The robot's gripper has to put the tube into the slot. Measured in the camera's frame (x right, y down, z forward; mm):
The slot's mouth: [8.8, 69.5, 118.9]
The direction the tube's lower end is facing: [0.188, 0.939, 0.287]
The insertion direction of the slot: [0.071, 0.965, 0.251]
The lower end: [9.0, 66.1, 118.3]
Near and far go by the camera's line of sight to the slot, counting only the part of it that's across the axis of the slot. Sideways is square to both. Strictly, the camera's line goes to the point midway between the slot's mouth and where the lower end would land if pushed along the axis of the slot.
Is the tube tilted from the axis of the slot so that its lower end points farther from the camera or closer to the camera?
farther
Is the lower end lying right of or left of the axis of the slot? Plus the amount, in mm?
0 mm
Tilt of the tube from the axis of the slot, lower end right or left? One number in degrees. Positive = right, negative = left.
7
